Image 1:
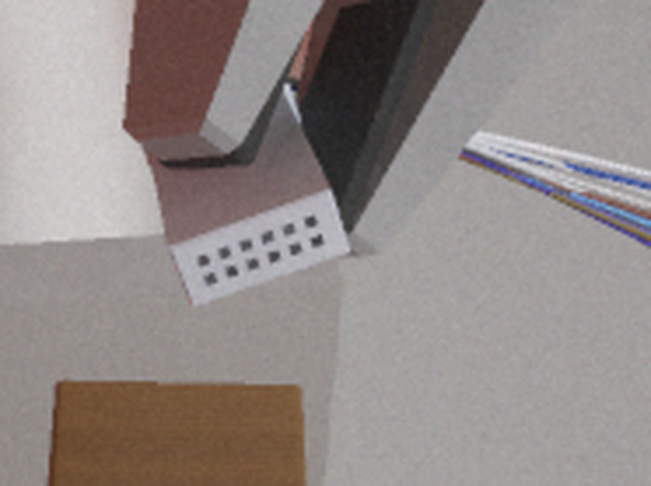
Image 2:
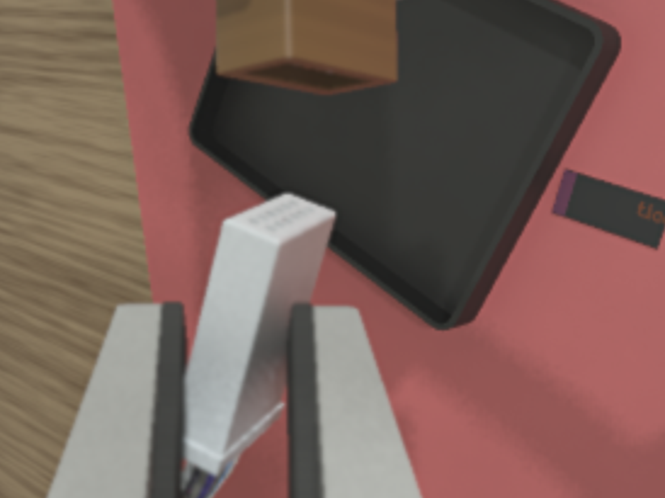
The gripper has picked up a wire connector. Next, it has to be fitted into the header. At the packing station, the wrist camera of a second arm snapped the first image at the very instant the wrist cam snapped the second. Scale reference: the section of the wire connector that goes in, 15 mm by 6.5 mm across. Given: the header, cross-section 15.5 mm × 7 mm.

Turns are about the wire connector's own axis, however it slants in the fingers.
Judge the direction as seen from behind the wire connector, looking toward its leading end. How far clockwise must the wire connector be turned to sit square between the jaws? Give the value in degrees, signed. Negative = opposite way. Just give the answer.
28
